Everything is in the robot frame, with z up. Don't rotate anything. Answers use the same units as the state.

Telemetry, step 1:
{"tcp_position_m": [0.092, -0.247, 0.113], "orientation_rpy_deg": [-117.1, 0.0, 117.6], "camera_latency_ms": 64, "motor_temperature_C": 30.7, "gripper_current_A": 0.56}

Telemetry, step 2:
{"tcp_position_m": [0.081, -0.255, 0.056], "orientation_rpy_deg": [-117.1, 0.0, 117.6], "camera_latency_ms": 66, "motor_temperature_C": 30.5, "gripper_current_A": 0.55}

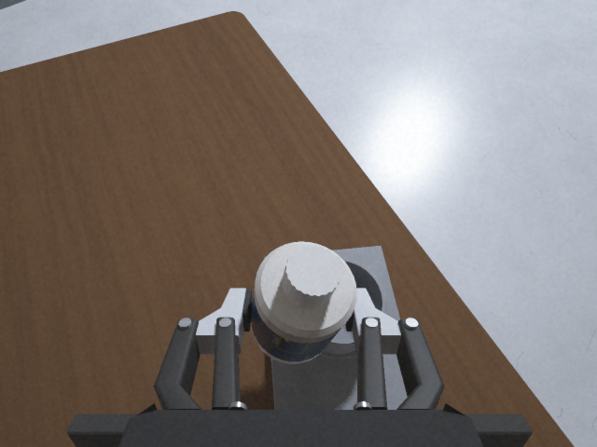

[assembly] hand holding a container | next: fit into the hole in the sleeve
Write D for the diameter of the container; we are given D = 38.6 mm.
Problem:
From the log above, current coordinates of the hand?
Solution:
[0.081, -0.255, 0.056]
